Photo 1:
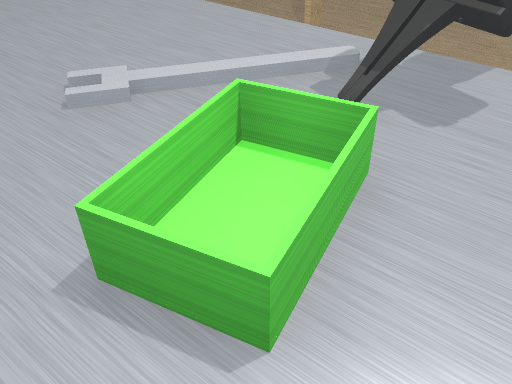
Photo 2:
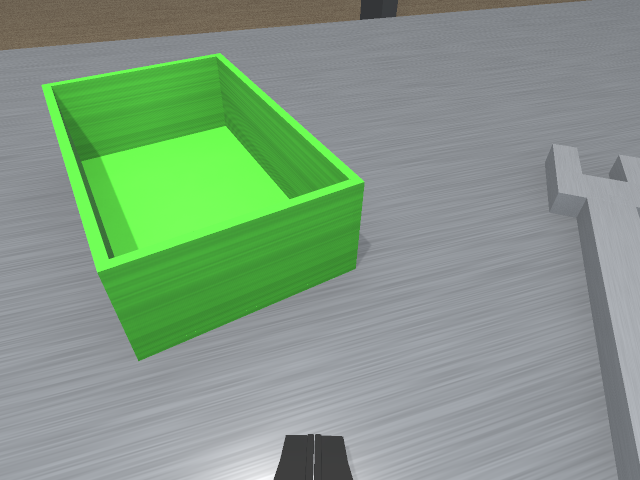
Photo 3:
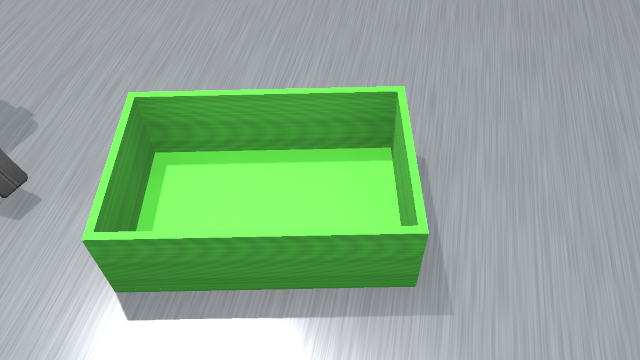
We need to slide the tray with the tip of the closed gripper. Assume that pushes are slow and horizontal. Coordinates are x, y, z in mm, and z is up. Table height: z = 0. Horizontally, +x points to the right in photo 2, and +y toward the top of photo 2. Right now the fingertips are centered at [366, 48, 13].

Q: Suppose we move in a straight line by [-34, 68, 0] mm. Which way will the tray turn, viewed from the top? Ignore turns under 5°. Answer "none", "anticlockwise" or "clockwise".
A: none

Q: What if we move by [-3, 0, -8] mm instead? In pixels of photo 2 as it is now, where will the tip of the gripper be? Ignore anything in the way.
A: [303, 454]

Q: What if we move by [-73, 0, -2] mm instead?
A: [59, 444]
